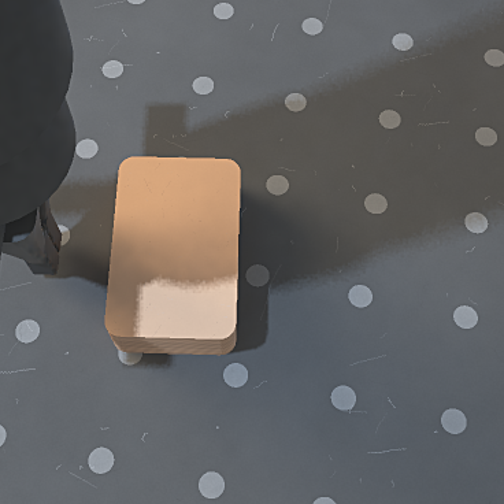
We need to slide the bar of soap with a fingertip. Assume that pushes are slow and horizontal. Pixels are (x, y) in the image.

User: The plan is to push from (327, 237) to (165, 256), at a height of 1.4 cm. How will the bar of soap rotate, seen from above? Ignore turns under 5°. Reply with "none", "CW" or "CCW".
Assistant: none
